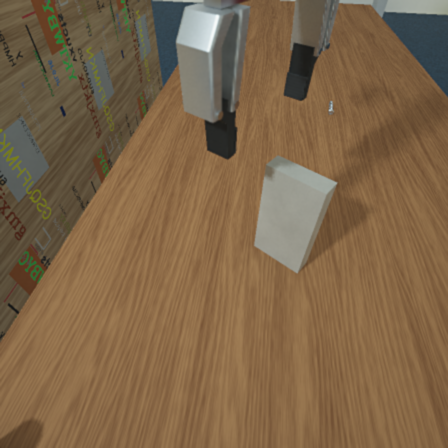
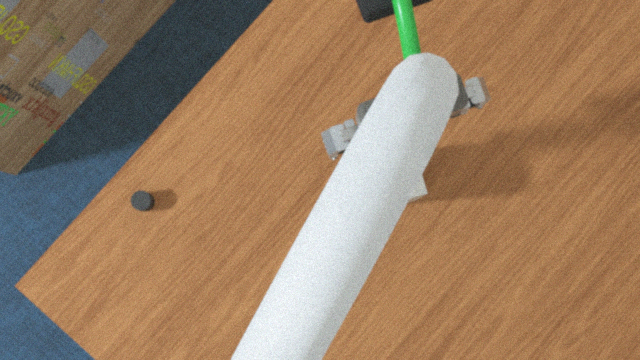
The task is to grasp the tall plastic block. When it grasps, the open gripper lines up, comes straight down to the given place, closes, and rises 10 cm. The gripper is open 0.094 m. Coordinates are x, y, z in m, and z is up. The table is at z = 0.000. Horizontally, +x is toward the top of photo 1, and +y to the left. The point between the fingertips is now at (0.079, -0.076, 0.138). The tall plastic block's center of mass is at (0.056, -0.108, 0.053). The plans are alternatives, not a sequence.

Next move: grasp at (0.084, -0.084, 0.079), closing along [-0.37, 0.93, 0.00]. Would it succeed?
No

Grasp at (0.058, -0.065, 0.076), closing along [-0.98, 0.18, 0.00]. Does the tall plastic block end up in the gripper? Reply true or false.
false
